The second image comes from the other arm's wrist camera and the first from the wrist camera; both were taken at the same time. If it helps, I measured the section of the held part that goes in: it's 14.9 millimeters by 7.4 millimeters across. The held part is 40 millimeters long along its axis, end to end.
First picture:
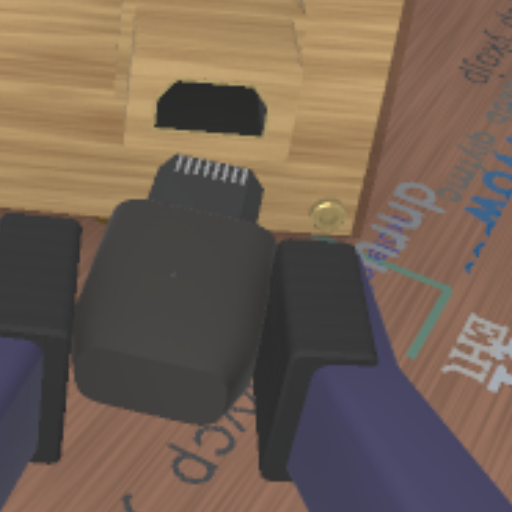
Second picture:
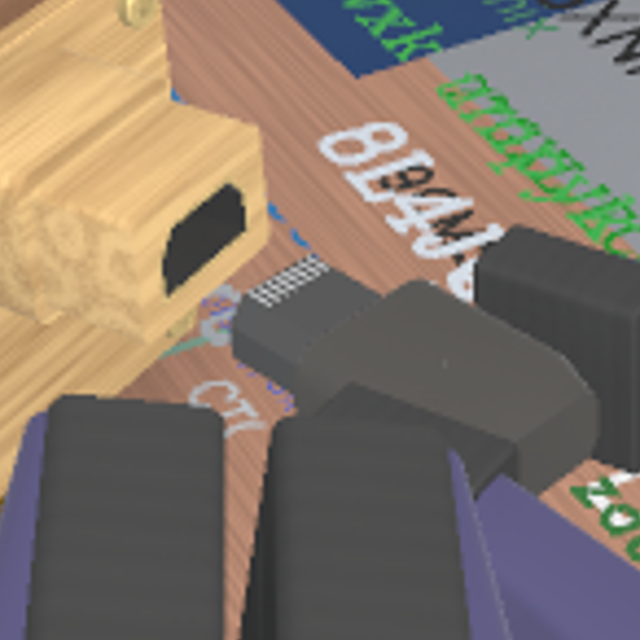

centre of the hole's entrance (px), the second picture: (203, 234)
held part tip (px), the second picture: (276, 299)
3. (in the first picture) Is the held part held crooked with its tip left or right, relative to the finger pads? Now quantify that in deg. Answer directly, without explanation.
right, 11°
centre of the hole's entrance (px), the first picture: (212, 108)
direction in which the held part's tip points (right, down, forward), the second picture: [-0.68, -0.31, 0.67]
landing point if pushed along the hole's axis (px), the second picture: (209, 275)
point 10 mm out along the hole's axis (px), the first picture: (214, 148)
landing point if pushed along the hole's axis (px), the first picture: (208, 143)
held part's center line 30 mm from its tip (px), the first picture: (167, 329)
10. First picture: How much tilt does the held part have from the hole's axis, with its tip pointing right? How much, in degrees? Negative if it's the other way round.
11
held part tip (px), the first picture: (210, 181)
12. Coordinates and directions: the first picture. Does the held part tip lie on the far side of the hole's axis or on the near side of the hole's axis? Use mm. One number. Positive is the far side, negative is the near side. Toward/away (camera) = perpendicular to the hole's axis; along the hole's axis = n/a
5.9
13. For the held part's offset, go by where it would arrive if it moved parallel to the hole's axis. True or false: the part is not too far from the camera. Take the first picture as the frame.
False
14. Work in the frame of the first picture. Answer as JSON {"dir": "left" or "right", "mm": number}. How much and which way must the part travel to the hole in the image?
{"dir": "right", "mm": 0.7}
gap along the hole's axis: 9.5 mm
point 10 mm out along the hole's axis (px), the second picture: (274, 258)
